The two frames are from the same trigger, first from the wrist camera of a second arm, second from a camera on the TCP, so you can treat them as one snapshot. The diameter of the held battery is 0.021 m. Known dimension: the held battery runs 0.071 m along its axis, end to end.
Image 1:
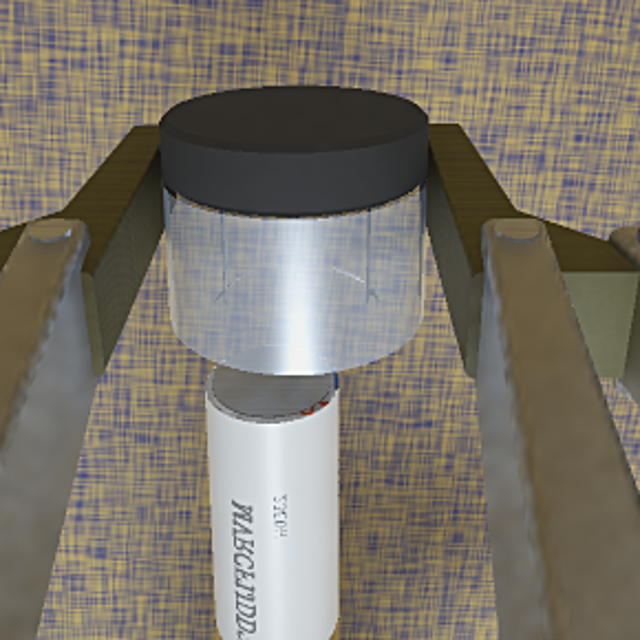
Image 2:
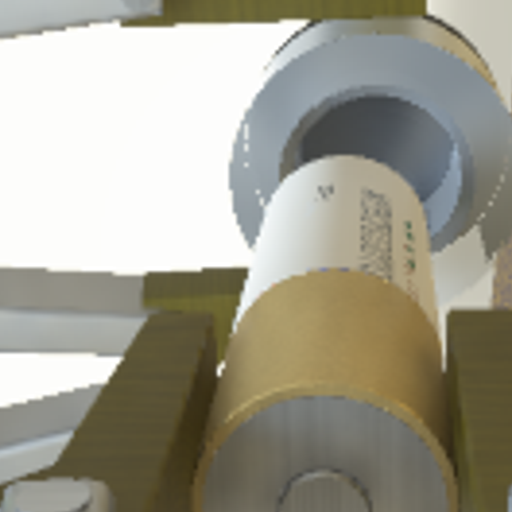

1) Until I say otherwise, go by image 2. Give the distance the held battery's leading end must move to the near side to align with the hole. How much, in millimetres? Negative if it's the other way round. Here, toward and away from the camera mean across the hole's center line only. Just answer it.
4
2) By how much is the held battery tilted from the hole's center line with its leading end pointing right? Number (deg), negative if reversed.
0
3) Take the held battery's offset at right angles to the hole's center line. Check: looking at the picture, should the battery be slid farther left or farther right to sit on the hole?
Farther right
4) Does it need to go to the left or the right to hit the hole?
right
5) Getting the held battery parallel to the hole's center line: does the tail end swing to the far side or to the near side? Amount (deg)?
0°
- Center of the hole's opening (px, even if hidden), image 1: (297, 303)
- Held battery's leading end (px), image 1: (272, 379)
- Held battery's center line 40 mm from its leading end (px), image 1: (277, 590)
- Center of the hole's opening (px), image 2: (376, 182)
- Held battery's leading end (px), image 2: (345, 234)
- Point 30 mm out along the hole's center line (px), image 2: (376, 251)
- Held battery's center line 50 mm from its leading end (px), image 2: (332, 398)
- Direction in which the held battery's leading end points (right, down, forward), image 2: [0.02, -0.31, 0.95]
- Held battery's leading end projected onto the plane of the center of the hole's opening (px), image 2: (346, 210)
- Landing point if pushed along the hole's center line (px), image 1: (270, 316)
